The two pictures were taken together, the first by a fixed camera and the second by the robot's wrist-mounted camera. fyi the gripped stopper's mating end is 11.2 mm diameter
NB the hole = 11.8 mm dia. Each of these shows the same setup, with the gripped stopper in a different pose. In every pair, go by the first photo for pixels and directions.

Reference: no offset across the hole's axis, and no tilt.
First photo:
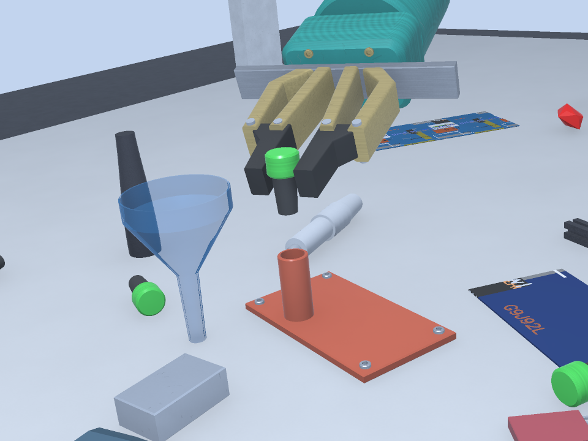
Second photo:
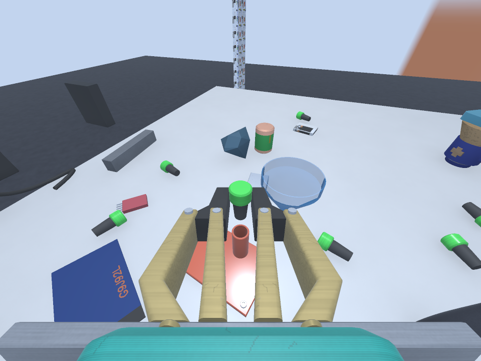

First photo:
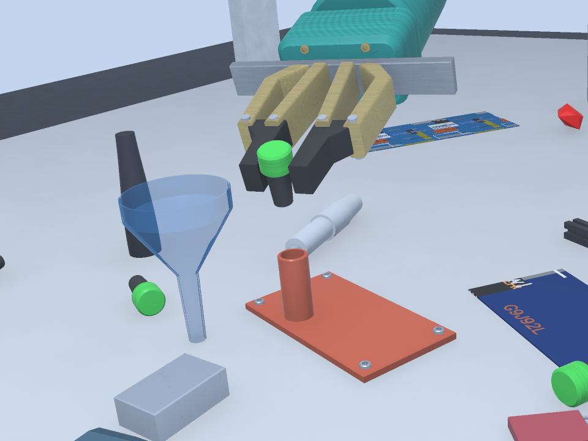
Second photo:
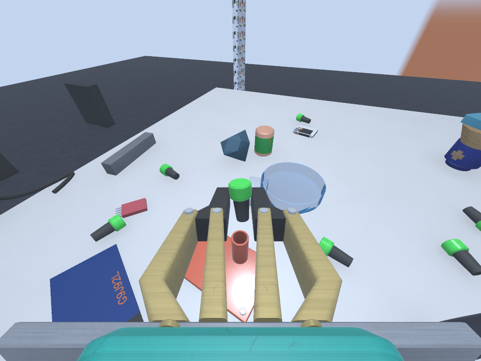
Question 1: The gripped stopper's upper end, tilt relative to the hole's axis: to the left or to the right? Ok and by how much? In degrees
Left, 3°
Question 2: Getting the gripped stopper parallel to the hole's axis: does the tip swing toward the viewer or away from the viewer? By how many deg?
Toward, 17°
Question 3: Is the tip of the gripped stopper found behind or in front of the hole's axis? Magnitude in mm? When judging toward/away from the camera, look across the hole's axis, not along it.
Behind, 1.3 mm
